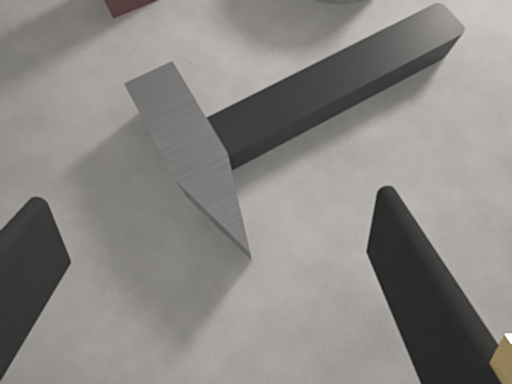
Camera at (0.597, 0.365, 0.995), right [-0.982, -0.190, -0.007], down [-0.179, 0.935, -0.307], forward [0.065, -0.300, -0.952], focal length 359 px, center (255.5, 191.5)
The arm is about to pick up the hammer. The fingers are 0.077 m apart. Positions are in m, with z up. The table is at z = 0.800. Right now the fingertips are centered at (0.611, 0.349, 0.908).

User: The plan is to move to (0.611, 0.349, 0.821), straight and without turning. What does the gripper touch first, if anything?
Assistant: Nothing

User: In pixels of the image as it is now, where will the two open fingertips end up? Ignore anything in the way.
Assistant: (155, 269) and (316, 263)

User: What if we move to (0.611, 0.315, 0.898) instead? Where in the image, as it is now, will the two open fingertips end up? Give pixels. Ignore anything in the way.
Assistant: (116, 133) and (371, 125)
